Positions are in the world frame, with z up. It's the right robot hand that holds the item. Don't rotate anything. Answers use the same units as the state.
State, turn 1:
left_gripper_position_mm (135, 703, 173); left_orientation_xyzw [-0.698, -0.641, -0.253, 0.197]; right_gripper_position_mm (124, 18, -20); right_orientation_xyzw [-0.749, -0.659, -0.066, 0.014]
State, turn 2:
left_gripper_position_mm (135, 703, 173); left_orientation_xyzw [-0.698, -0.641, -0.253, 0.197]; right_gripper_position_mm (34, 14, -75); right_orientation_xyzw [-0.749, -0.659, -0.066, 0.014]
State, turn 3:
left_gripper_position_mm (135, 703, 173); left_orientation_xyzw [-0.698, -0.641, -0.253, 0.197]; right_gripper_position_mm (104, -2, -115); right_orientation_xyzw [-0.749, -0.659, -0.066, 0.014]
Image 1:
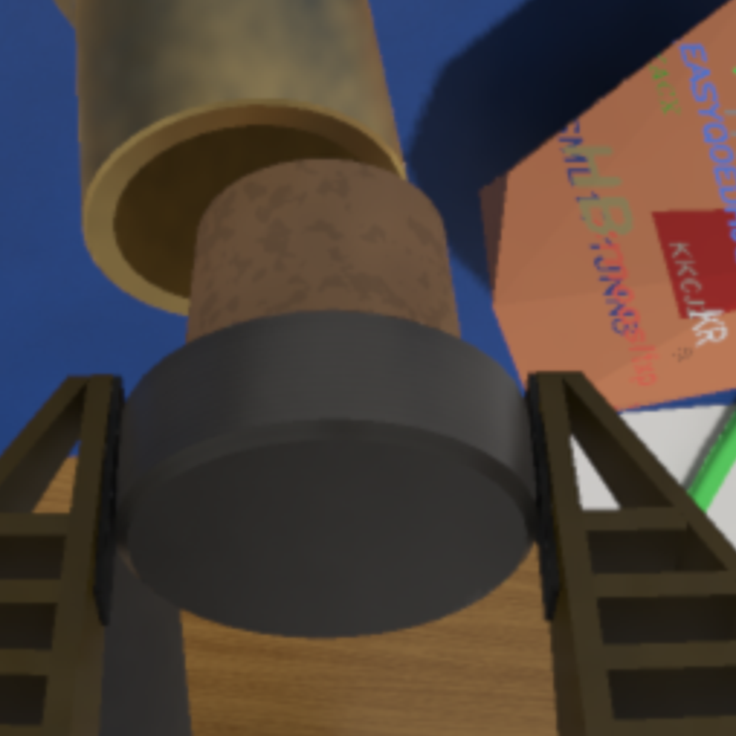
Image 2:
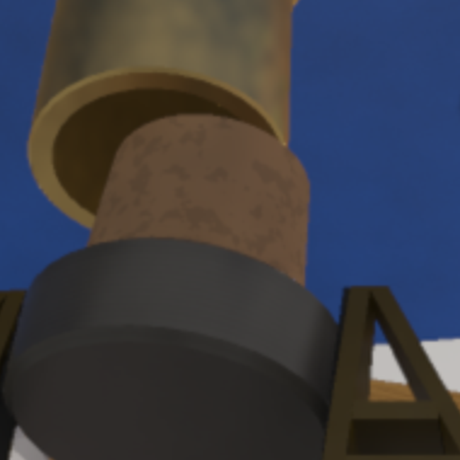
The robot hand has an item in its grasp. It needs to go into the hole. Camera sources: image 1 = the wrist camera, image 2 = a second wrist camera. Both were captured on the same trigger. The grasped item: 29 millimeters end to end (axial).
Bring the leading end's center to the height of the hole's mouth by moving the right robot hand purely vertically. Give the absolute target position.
(104, -2, -118)
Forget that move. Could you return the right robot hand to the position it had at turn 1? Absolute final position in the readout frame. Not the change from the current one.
(124, 18, -20)
